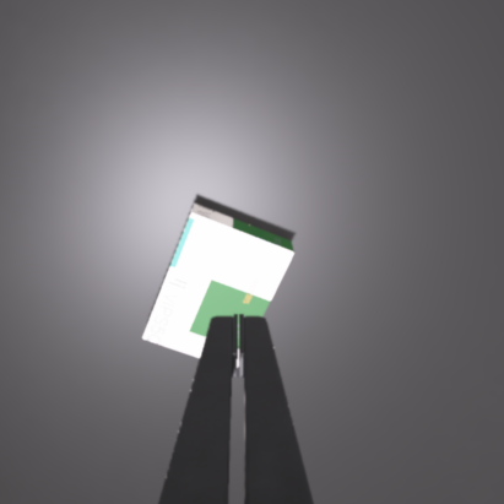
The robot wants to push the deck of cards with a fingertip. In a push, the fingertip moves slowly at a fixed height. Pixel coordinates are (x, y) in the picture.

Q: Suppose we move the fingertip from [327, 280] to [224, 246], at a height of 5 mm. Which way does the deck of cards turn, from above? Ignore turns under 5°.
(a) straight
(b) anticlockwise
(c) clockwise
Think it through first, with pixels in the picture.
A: In the picture, it goes mostly left.
The center of mass is at [216, 290].
The push's line passes above the center of mass.
Pushing left, above the center of mass, turns it counterclockwise.
Answer: b
